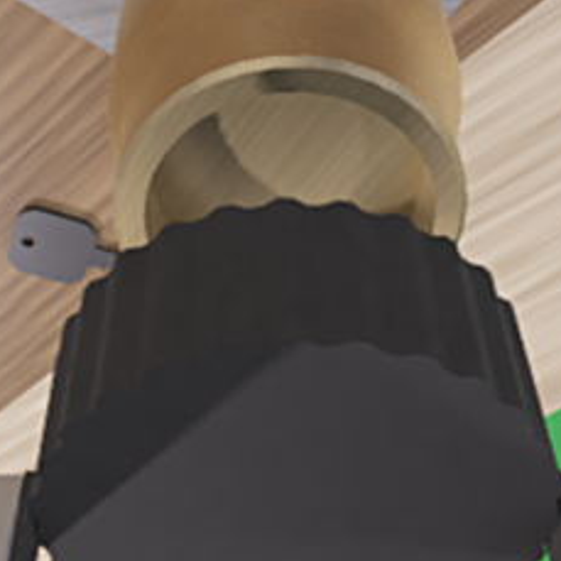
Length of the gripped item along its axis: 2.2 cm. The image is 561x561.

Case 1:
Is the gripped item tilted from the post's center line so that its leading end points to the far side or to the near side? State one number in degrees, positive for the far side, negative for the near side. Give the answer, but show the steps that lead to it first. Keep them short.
Leading end at (288, 389)
20 mm back along its center line: (294, 518)
If it were straight, that would be at (294, 518)
The difference has a component of 0.0 px to the far side
At about 5.5 px/mm, that's 0.0 / 5.5 = 0.0 mm
Its rear end leans asin(0.0 / 20) = 0° that way
Answer: 0
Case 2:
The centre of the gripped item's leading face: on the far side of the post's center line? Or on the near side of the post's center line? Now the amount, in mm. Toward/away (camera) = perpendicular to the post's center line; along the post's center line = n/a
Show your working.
Leading end at (288, 389), post at (289, 223)
Gap along the axis ≈ 30.2 mm
Pushed straight on, it lands at (282, 240)
Its miss has a component of 16.4 px to the far side
Scale that way ≈ 5.62 px/mm
Offset = 16.4 / 5.62 = 2.9 mm
Answer: Far side, 2.9 mm
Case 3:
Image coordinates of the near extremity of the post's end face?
(282, 67)
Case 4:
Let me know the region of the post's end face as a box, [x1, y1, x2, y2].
[120, 67, 460, 347]
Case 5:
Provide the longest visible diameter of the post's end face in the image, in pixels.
342 px
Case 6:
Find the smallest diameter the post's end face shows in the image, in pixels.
279 px
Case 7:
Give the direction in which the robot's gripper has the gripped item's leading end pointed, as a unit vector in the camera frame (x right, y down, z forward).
[0.00, -0.72, 0.70]
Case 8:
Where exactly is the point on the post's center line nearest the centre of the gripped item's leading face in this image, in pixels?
(297, 372)
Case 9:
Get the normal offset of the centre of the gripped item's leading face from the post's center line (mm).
3.1 mm
